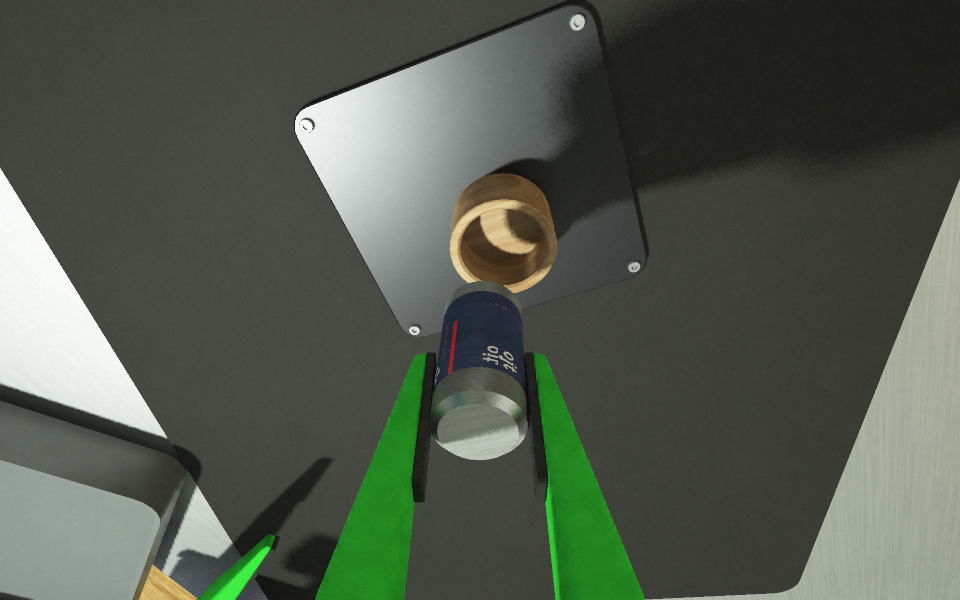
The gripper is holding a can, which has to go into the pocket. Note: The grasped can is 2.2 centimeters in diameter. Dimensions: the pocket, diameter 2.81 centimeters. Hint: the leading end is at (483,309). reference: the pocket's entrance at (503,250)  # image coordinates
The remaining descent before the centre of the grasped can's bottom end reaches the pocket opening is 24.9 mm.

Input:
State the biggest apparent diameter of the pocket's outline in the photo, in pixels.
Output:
87
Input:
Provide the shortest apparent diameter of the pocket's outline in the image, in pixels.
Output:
76
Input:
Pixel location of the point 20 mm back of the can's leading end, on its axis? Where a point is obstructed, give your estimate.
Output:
(481,353)
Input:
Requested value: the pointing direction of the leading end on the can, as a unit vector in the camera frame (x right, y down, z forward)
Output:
[0.03, -0.57, 0.82]
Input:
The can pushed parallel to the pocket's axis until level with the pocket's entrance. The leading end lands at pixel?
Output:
(483,265)
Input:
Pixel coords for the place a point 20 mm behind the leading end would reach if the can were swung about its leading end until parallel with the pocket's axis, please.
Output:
(483,353)
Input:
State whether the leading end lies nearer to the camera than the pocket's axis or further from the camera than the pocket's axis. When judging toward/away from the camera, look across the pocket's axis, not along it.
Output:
further
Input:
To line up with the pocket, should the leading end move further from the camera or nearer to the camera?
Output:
nearer
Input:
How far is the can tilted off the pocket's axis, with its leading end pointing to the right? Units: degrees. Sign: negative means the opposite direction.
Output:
+1
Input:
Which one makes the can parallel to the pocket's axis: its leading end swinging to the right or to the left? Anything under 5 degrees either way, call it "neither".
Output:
neither
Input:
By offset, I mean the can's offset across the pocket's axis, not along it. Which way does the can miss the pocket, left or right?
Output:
left
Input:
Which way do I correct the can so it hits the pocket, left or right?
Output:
right
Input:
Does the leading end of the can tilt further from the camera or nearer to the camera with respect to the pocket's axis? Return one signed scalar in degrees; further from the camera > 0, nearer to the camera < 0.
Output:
0
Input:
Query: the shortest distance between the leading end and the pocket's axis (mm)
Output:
8.7
